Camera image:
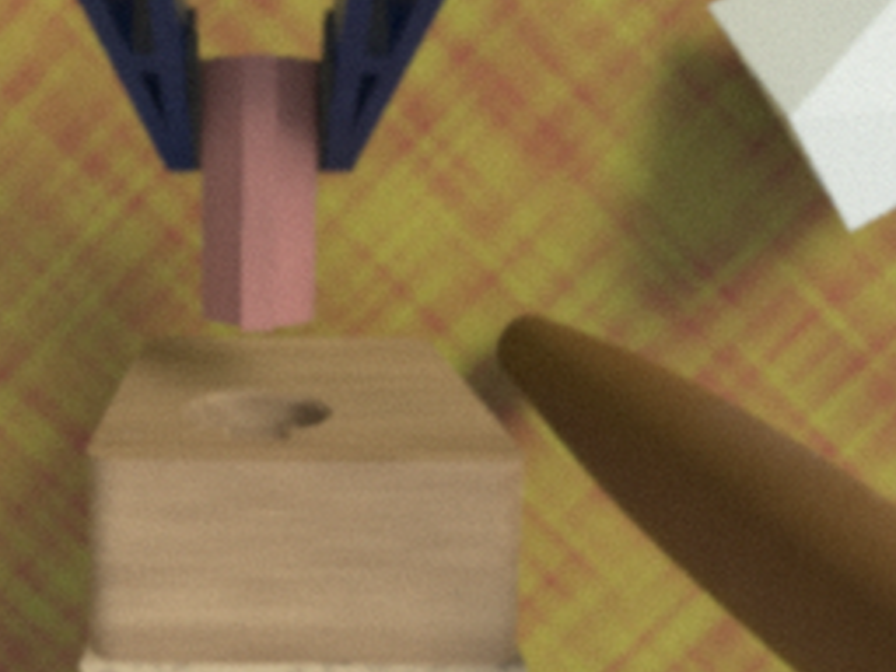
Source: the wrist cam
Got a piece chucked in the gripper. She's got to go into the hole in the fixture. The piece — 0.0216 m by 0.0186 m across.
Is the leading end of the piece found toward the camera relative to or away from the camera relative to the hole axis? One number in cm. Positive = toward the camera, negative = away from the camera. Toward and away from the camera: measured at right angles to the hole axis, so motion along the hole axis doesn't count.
-1.40

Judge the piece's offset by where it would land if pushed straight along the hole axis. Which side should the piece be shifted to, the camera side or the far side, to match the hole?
The camera side, 14.0 mm.

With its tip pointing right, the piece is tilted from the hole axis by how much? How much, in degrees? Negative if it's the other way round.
0
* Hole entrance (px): (256, 410)
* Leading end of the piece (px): (257, 315)
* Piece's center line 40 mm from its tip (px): (260, 69)
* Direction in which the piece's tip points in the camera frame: [-0.01, 0.99, 0.13]

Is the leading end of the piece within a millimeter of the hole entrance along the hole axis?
No
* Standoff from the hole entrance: 1.21 cm
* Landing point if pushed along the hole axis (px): (256, 387)
